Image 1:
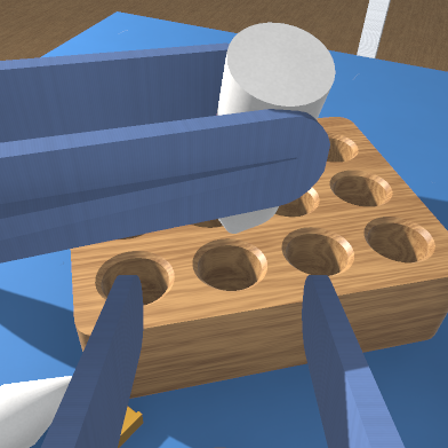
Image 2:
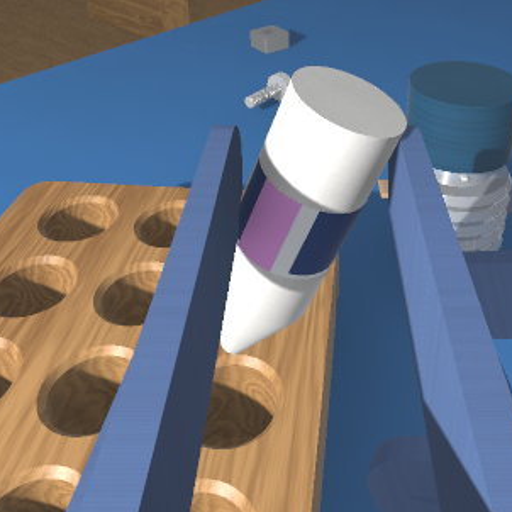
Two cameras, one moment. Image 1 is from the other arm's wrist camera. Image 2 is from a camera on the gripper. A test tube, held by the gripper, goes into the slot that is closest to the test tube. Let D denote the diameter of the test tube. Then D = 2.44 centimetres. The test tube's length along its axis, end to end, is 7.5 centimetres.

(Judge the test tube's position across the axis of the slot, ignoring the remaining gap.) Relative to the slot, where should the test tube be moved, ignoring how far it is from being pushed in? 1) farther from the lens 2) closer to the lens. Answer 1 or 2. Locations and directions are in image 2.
1

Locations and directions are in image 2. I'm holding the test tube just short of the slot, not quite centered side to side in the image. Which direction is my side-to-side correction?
Leftward.

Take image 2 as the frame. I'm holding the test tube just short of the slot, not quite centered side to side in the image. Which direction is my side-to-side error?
Rightward.

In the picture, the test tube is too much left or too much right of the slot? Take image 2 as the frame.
Too much right

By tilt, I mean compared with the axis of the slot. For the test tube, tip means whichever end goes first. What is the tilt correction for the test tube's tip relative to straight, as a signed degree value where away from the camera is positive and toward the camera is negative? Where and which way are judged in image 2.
-7°

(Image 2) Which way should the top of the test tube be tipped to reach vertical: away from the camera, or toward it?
away

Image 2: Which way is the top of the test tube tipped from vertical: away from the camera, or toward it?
toward

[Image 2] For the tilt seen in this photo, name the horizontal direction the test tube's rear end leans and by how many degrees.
Right, 21°
